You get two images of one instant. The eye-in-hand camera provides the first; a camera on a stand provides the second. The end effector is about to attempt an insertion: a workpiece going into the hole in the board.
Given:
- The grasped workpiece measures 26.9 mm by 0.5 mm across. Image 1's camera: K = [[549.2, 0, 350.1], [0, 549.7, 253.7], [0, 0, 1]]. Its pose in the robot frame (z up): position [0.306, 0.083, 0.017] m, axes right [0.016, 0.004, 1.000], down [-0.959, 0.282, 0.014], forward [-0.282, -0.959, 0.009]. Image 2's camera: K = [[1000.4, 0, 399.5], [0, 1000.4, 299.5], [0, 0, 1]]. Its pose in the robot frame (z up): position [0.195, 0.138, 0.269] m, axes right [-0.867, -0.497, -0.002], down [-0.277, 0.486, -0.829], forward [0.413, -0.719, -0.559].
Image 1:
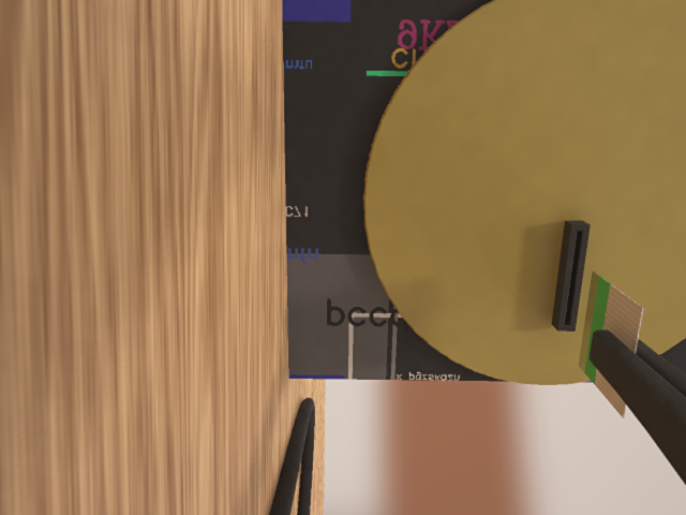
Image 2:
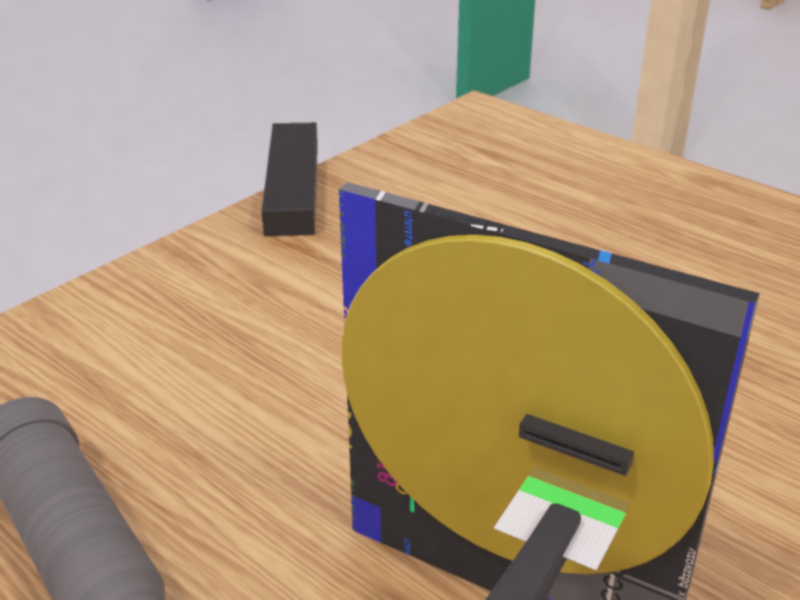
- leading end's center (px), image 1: (585, 319)
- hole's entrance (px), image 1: (573, 279)
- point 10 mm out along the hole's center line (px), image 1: (588, 291)
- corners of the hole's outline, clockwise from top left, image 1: (577, 231), (582, 231), (569, 325), (564, 325)
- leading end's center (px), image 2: (581, 485)
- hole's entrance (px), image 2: (571, 449)
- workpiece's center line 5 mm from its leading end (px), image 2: (574, 497)
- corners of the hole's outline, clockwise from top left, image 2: (525, 430), (620, 465), (620, 469), (524, 434)
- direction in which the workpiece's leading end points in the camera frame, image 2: [0.50, -0.49, 0.72]
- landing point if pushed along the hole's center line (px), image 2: (596, 459)
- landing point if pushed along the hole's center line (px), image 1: (569, 303)
